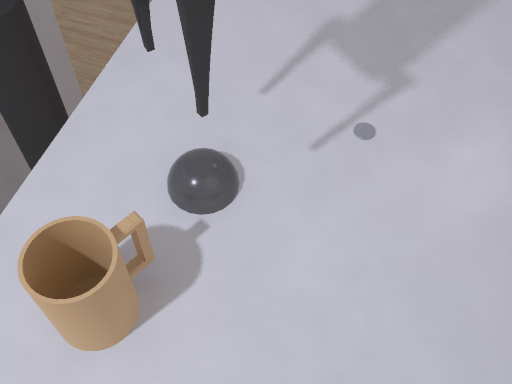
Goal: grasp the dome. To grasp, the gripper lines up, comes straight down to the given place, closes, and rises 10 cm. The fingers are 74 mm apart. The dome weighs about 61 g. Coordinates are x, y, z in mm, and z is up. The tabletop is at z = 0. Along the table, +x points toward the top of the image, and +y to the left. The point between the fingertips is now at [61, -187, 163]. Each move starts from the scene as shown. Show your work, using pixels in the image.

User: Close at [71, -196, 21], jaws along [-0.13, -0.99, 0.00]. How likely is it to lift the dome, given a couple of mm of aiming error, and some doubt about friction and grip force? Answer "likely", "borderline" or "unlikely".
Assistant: Open fingertips: [162, 173] and [237, 183]
Their height above the table: 21 mm
Way in: clear.
The fingers overlap it by 15 mm from their tips.
They meet a corner or a slope.
That's too steep for friction to hold.
Answer: unlikely

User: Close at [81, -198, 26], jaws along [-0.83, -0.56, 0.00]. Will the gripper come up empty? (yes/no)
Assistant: Open fingertips: [183, 142] and [222, 194]
Their height above the table: 26 mm
Way in: clear.
The fingers overlap it by 10 mm from their tips.
They meet a corner or a slope.
That's too steep for friction to hold.
Answer: yes
